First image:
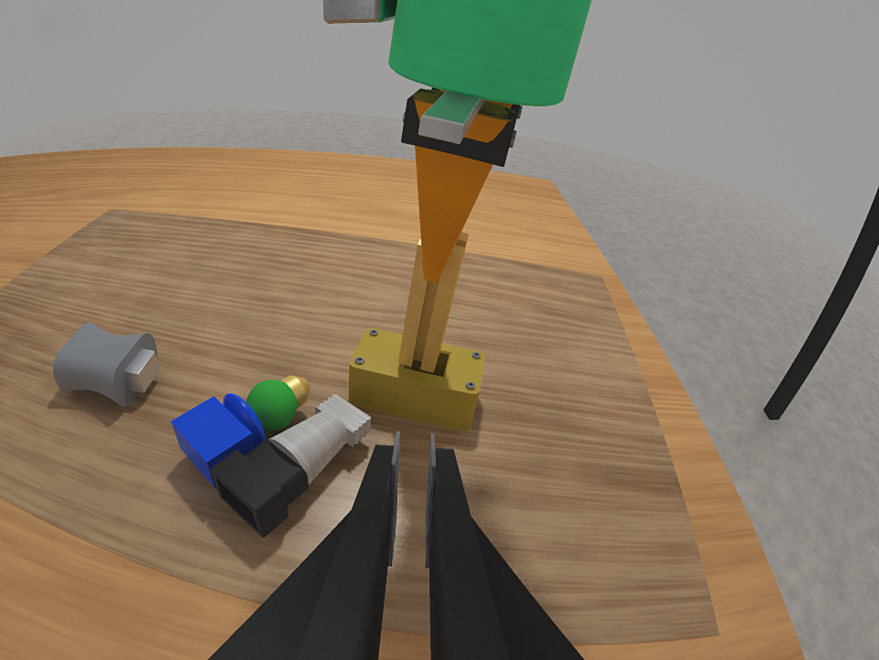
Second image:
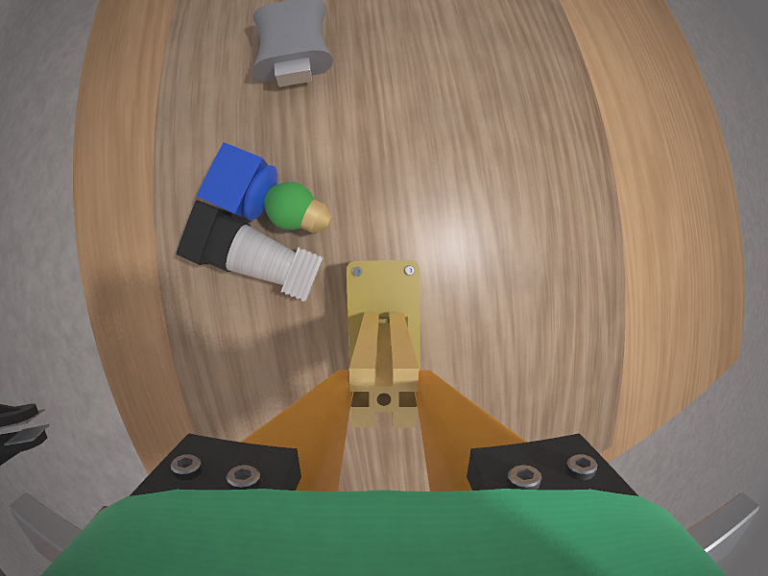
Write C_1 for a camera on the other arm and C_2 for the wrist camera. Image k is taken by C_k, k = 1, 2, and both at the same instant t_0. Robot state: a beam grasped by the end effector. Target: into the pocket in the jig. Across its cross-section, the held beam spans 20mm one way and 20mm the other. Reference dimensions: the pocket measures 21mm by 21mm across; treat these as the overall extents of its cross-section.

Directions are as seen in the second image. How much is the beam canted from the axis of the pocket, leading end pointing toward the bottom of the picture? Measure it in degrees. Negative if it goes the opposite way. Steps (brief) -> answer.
Leading end at (384,331)
50 mm back along its center line: (384,366)
If it were straight, that would be at (400,358)
The difference has a component of 7.6 px toward the bottom of the picture
At about 2.54 px/mm, that's 7.6 / 2.54 = 3.0 mm
Its rear end leans asin(3.0 / 50) = 3° that way, so its leading end points toward the top of the picture
So: -3

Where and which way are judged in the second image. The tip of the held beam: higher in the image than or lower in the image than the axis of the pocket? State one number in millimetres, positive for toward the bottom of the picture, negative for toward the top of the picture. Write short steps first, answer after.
Leading end at (384,331), pocket at (386,338)
Gap along the axis ≈ 3.3 mm
Pushed straight in, it lands at (383,329)
Its miss has a component of 8.8 px toward the top of the picture
Scale that way ≈ 1.83 px/mm
Offset = 8.8 / 1.83 = 4.8 mm
So: -4.8

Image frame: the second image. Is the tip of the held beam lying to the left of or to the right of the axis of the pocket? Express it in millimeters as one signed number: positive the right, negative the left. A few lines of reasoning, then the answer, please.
Leading end at (384,331), pocket at (386,338)
Gap along the axis ≈ 3.3 mm
Pushed straight in, it lands at (383,329)
Its miss has a component of 3.4 px to the left
Scale that way ≈ 1.87 px/mm
Offset = 3.4 / 1.87 = 1.8 mm
So: -1.8

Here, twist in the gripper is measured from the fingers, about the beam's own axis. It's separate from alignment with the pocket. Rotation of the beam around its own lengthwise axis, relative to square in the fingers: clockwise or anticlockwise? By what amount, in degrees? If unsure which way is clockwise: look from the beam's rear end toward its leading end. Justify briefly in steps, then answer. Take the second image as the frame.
Across its leading end, its midline runs from (364,331) to (403,331)
Square in the fingers, that would run from (364,331) to (403,331)
So it's rolled about 0°
So: 0 deg

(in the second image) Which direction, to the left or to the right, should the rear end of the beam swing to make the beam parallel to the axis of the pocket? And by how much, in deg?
Right, 7 deg
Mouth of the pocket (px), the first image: (428,360)
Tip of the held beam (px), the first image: (420,355)
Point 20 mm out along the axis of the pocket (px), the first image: (433,331)
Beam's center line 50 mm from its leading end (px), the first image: (434,285)
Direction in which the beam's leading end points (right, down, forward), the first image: [-0.17, 0.72, 0.67]
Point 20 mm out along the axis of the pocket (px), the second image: (392,348)
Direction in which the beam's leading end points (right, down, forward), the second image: [0.00, -0.14, 0.99]
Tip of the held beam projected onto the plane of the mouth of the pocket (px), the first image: (419,360)

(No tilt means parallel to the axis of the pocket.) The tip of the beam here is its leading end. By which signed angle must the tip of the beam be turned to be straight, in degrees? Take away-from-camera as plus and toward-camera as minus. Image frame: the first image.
-7°

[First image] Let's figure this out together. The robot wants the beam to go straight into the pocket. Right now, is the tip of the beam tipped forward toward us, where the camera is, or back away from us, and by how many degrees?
Back away from us, 7 degrees.
